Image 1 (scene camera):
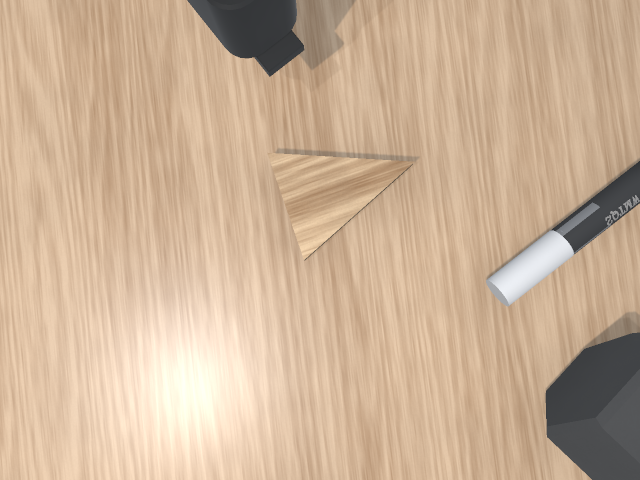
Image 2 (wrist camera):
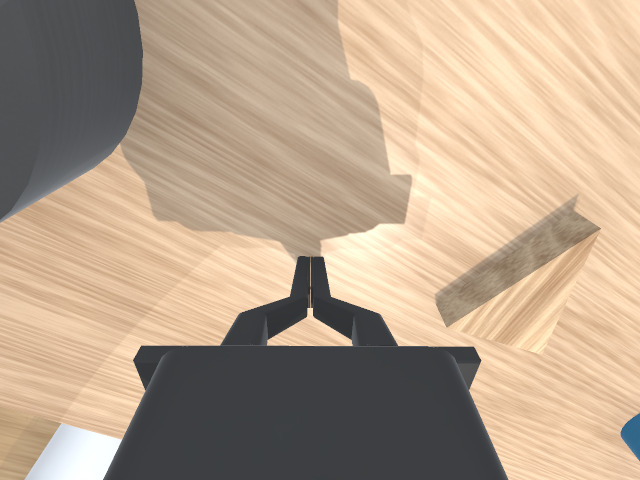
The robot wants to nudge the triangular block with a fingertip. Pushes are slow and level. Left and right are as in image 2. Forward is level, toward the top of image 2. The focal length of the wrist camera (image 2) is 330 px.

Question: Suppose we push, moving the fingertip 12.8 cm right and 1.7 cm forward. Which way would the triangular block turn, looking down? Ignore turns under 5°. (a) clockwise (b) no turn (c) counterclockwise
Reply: a

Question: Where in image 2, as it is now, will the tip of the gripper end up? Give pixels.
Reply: [618, 230]

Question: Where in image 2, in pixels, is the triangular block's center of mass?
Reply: [516, 297]

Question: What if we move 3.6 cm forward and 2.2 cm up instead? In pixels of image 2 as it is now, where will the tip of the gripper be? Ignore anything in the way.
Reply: [308, 215]

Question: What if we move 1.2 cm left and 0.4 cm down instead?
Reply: [283, 262]
